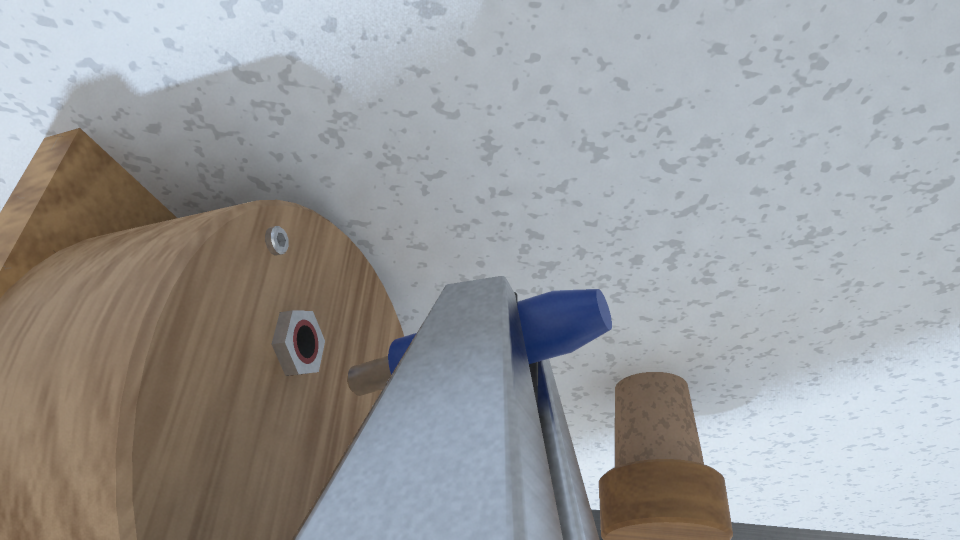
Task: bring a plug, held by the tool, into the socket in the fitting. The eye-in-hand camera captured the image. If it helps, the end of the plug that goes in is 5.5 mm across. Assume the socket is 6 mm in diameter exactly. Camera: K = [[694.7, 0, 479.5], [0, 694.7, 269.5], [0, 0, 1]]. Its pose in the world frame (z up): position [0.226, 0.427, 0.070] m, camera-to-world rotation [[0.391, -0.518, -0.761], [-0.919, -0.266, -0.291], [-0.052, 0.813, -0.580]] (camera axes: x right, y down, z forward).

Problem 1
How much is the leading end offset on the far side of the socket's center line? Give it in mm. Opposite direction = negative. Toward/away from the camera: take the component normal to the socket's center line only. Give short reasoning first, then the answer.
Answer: Leading end at (353, 381), socket at (306, 341)
Gap along the axis ≈ 6.9 mm
Pushed straight in, it lands at (320, 385)
Its miss has a component of 9.3 px to the far side
Scale that way ≈ 3.01 px/mm
Offset = 9.3 / 3.01 = 3.1 mm
=> 3.1
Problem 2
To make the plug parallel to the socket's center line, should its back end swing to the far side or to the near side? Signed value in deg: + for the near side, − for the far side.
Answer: -5
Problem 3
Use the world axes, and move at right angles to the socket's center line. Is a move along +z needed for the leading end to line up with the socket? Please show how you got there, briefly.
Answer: Move toward the bottom of the picture ≈ -8.3 mm, along [-0.38, -0.35, 0.85]
Move to the far side ≈ -3.1 mm, along [-0.63, -0.58, -0.52]
z: -8.3 × 0.85 + -3.1 × -0.52 = -5.4 mm
=> no
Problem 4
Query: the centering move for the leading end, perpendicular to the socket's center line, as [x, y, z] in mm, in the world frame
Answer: [5.1, 4.7, -5.5]
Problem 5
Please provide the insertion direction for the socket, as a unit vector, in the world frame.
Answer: [-0.68, 0.73, 0.00]
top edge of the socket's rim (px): (304, 325)
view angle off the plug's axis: 56°
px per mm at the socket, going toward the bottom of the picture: 5.5
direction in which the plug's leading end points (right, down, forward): [-0.88, 0.29, 0.37]
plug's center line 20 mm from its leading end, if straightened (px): (456, 369)
